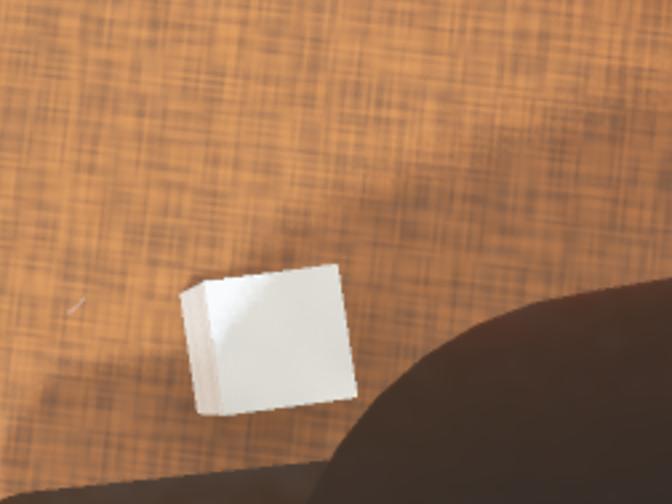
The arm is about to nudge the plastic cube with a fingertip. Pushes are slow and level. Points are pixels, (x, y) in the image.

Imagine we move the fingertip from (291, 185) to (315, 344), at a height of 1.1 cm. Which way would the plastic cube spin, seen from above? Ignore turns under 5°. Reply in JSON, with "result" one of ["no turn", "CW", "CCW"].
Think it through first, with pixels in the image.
In the image, it goes mostly down.
The center of mass is at (263, 342).
The push's line passes right of the center of mass.
Pushing down, right of the center of mass, turns it clockwise.
Answer: {"result": "CW"}
